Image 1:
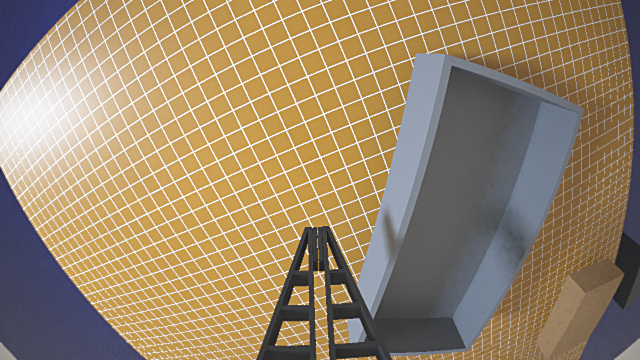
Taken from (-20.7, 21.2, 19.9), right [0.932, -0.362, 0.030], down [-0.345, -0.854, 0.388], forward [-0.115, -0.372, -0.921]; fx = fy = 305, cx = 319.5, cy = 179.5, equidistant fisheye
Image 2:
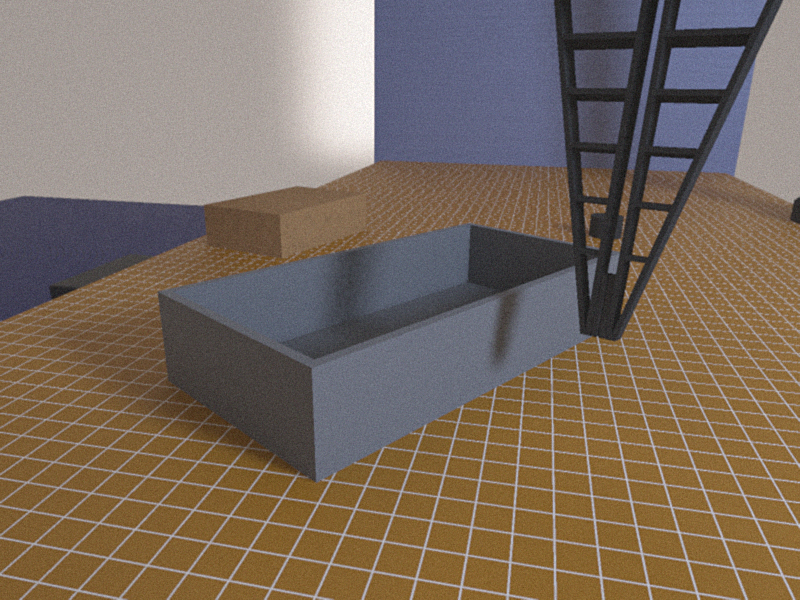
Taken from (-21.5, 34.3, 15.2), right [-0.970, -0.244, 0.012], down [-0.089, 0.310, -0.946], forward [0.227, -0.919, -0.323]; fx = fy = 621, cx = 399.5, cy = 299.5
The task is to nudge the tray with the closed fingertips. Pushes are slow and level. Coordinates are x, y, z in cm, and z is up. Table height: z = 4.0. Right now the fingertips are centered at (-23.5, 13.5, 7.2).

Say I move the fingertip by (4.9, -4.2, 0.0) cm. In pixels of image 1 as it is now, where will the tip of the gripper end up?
(427, 260)

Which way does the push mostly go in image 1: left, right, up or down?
right

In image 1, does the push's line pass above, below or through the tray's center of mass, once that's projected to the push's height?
Below it

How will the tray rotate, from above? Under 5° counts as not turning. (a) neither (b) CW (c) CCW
c

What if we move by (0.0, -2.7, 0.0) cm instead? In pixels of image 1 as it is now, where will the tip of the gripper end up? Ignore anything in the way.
(335, 270)

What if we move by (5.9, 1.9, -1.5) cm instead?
(411, 147)
